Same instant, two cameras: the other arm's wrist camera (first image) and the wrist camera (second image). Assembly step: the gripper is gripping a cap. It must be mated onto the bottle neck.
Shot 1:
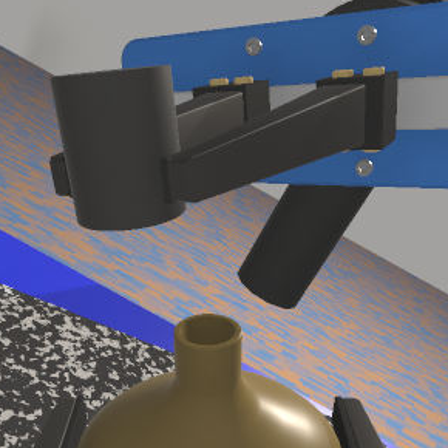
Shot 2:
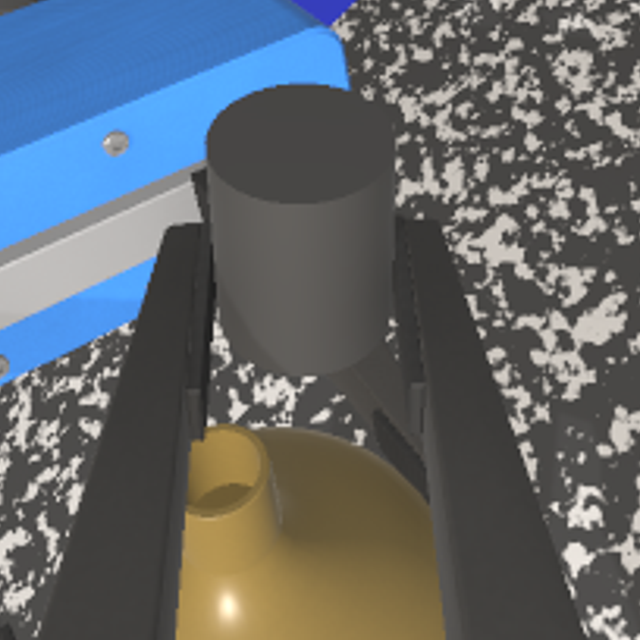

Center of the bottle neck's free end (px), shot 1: [207, 329]
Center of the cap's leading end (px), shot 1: [132, 214]
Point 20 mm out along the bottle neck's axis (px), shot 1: [207, 228]
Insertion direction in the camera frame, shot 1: [0.00, 0.90, 0.44]
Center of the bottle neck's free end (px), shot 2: [215, 468]
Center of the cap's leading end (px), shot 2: [304, 308]
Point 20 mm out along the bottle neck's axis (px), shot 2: [186, 350]
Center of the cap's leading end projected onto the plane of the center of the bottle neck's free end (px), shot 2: [325, 435]
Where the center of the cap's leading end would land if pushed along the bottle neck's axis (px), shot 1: [140, 320]

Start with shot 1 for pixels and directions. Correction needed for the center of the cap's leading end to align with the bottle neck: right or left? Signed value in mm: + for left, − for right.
-12.6

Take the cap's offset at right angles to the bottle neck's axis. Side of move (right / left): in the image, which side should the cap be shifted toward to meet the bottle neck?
Right

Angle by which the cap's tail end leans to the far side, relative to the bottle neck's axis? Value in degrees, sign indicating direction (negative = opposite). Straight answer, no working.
3.6

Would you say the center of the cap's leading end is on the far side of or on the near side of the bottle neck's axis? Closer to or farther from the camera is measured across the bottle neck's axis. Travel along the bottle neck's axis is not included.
Far side

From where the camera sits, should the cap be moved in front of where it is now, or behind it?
in front
